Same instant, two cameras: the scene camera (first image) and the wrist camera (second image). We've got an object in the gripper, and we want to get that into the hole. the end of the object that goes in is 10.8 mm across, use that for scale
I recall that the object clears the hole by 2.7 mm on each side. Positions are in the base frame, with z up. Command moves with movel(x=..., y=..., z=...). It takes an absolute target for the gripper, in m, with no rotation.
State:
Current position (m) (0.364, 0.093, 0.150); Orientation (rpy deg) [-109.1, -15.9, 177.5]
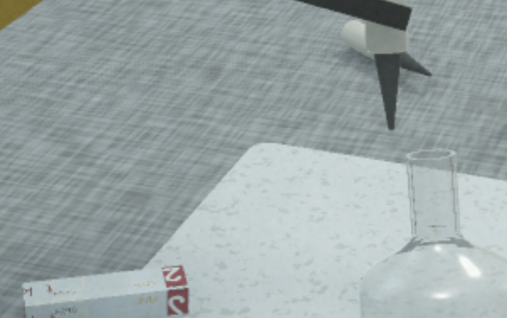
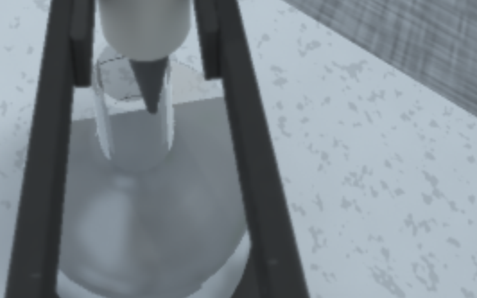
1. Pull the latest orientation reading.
[-109.1, -15.9, 177.5]
